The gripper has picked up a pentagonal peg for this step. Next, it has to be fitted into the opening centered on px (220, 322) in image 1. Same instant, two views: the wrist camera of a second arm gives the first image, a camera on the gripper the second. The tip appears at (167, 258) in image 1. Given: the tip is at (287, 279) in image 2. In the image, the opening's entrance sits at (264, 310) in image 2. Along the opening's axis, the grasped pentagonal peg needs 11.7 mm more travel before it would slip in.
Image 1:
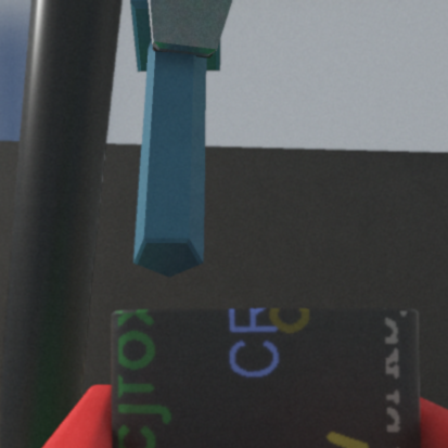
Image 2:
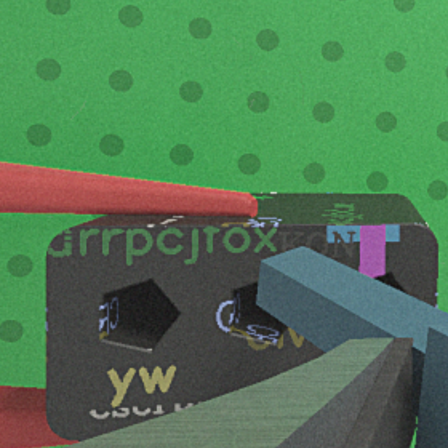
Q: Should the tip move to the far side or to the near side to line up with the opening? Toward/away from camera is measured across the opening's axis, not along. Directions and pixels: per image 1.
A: near side

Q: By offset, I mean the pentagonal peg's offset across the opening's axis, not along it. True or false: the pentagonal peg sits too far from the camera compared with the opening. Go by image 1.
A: True

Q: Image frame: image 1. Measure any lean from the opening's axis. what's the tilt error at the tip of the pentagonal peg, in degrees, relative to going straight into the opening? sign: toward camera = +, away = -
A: +28°

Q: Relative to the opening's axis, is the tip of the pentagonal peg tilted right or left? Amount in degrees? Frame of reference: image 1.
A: 1° left

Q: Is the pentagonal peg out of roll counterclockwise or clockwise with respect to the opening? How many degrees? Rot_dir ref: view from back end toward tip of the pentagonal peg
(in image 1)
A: 5° clockwise
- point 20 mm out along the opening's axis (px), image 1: (219, 206)
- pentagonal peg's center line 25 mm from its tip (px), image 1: (172, 152)
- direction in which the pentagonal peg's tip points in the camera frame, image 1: [-0.03, 0.86, -0.51]
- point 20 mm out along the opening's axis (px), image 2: (247, 342)
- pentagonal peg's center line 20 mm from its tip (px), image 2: (338, 308)
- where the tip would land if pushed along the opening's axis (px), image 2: (293, 266)
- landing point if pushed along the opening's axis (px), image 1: (168, 324)

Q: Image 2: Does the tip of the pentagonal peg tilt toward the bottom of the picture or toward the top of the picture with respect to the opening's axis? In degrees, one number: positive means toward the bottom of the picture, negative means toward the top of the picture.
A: -4

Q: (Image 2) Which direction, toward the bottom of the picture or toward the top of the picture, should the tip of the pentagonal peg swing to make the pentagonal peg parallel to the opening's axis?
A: down
